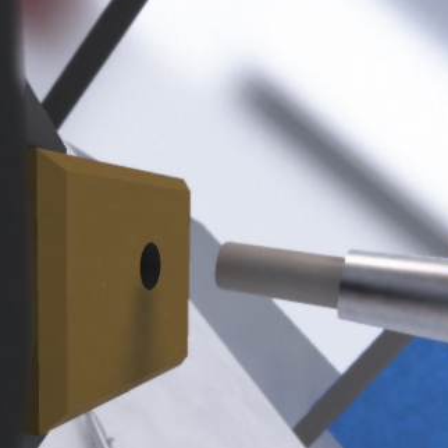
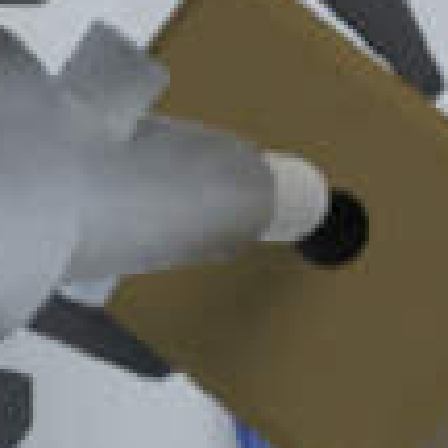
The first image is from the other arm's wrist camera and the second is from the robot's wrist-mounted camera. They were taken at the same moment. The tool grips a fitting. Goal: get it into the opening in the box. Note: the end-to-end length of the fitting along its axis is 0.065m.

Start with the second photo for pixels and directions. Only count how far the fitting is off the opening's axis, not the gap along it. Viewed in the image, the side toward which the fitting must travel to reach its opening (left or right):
Right
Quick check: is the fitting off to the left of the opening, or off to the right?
It's off to the left.
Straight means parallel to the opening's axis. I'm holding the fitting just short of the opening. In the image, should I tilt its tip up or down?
Down
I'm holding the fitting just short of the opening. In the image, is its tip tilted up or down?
Up
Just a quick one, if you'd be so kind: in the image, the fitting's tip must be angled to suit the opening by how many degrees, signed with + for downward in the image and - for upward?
+5°
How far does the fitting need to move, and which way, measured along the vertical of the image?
1.3 mm toward the bottom
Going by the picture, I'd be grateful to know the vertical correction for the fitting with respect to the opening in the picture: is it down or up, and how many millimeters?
Down, 1.3 mm
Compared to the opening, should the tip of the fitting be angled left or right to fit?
Left.
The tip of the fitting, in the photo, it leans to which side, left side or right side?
right
